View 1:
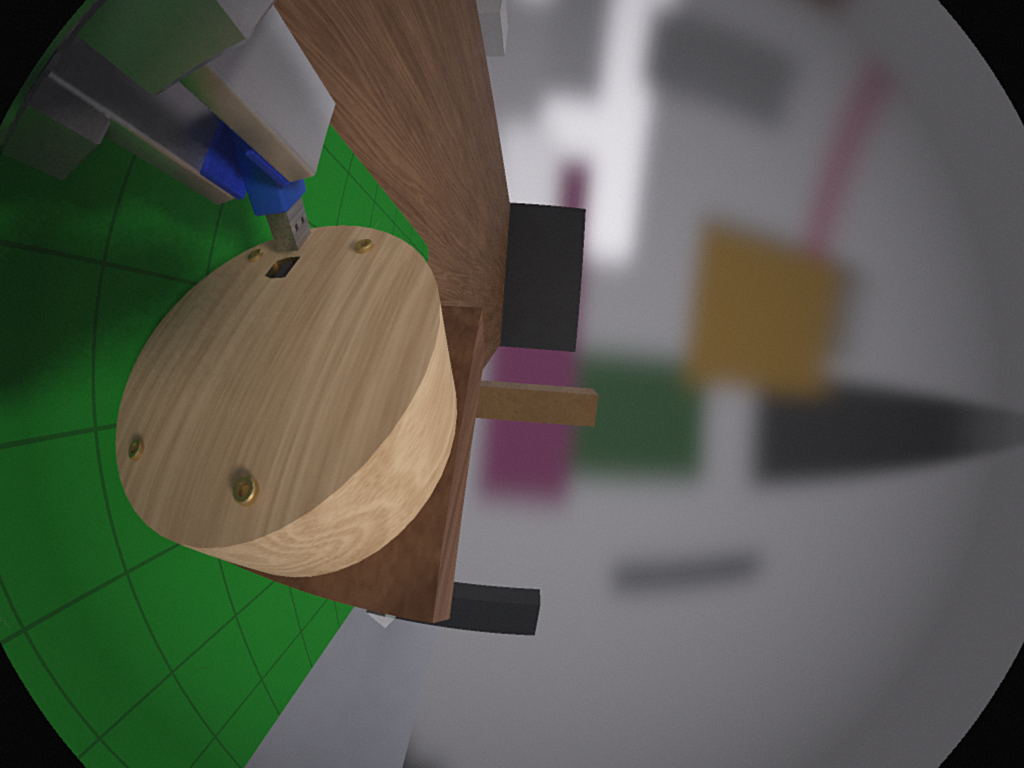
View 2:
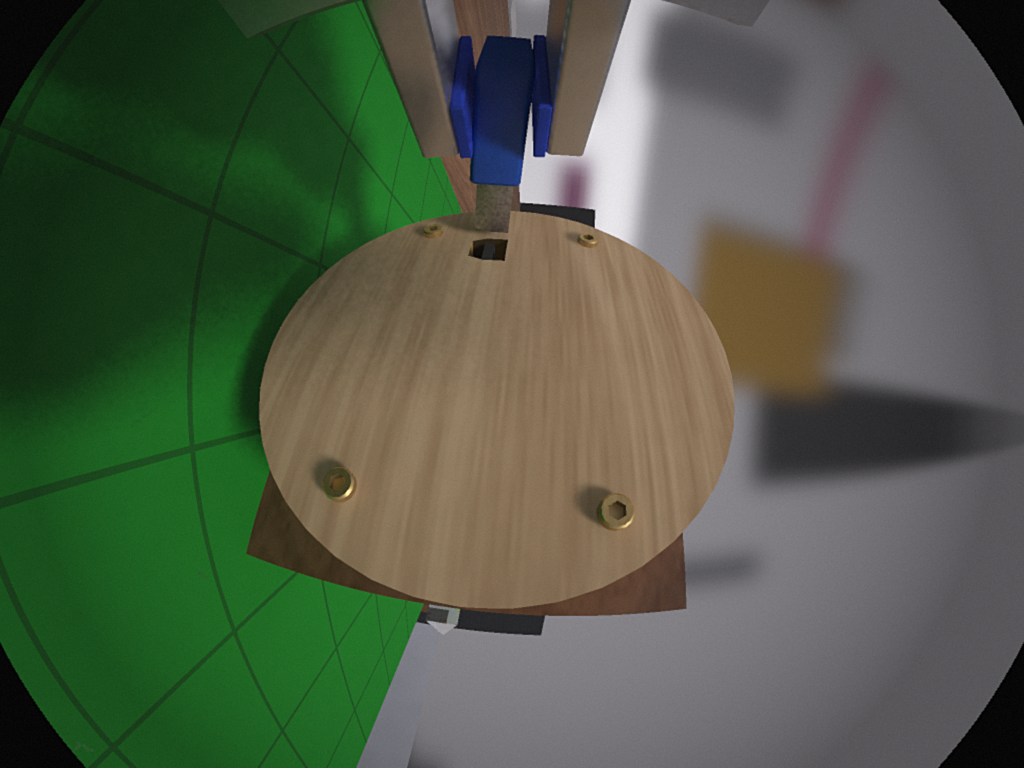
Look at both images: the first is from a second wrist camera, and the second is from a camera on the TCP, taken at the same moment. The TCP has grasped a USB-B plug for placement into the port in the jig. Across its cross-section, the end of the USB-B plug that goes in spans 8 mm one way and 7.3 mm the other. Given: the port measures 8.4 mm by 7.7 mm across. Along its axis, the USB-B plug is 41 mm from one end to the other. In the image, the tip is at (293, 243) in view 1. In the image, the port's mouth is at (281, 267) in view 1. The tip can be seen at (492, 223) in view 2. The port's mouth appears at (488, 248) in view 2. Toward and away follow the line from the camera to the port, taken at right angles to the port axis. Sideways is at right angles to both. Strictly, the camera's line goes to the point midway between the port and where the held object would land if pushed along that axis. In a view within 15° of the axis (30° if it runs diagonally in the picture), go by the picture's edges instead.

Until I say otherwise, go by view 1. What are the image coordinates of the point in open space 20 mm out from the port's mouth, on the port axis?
(252, 197)
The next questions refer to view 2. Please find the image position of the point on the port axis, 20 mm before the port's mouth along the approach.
(487, 160)
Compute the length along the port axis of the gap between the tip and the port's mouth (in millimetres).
1.9 mm
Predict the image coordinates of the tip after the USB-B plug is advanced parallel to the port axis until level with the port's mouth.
(492, 230)
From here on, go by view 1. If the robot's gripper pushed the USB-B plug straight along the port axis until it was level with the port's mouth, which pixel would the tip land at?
(295, 248)
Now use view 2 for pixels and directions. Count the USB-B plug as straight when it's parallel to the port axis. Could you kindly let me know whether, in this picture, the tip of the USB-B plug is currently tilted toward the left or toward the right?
The tip is tilted toward the left.
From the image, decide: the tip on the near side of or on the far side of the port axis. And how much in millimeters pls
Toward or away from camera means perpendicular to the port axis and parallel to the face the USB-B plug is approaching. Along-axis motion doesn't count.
far side, 7.8 mm
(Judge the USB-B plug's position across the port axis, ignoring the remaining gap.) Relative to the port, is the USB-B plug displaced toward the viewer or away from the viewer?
Away from the viewer
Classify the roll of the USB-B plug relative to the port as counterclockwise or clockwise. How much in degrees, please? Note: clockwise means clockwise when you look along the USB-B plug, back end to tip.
counterclockwise, 4°
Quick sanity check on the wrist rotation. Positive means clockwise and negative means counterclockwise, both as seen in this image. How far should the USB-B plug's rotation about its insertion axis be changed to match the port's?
4°
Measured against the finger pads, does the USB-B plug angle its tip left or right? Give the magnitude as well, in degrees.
left, 6°
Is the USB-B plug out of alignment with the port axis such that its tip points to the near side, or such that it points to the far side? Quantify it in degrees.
far side, 1°
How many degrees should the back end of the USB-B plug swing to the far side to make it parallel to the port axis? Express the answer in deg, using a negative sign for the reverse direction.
1
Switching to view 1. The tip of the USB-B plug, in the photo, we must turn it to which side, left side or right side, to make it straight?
right
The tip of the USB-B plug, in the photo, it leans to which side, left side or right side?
left
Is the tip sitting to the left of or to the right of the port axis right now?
right
